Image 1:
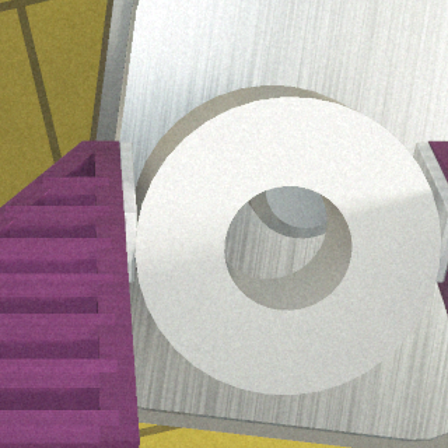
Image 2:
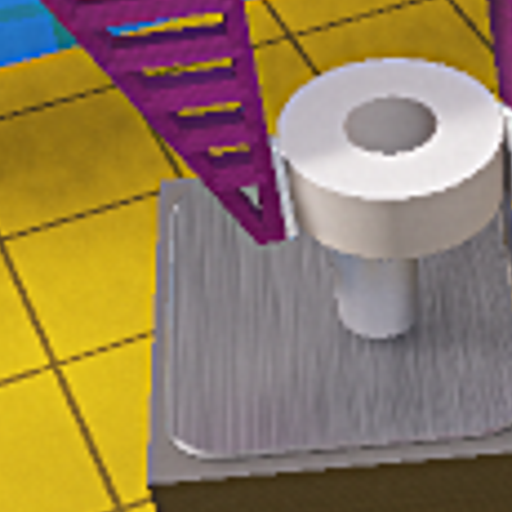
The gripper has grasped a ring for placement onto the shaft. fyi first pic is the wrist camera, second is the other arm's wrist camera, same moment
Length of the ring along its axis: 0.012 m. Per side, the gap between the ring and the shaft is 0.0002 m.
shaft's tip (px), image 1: (306, 188)
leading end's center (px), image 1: (269, 222)
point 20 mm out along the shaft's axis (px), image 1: (344, 226)
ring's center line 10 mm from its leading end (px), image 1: (284, 243)
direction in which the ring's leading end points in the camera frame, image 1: [0.00, -0.12, 0.99]
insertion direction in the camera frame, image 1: [0.00, -0.12, 0.99]
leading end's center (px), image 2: (396, 188)
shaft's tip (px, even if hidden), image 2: (370, 219)
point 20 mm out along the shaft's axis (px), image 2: (359, 117)
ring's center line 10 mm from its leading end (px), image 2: (391, 138)
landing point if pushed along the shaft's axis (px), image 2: (397, 199)
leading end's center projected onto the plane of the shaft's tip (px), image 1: (265, 217)
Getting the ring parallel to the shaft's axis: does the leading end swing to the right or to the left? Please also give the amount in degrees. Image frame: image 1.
0°
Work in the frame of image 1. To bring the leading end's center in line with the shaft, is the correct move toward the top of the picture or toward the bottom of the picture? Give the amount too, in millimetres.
4.0 mm up
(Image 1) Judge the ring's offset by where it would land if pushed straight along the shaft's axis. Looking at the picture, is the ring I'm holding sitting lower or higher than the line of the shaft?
lower
